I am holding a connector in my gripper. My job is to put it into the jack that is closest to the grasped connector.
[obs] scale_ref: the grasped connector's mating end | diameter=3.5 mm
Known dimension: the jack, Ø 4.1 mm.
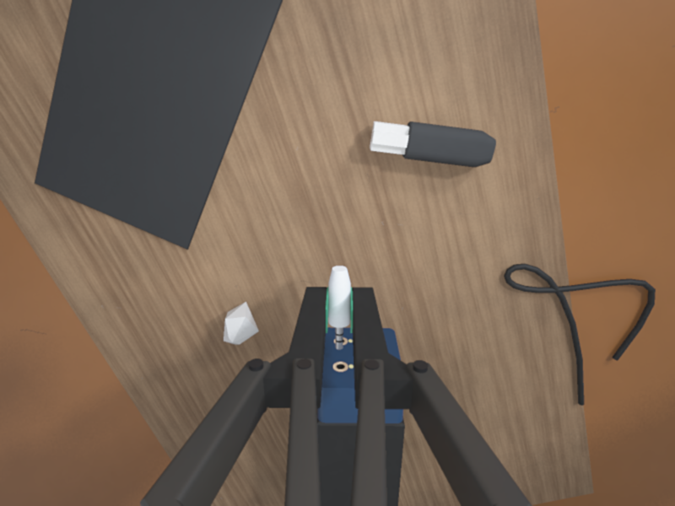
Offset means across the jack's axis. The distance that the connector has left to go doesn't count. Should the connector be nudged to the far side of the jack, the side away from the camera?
No
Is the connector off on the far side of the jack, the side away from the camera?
Yes
